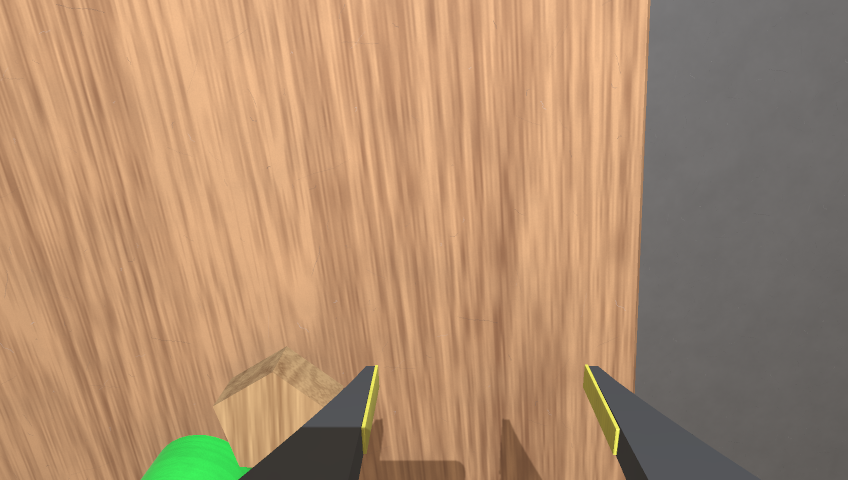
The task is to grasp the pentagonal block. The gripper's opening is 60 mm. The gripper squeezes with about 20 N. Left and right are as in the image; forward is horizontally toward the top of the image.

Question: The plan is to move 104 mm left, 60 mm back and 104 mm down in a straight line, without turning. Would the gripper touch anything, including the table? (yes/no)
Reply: no
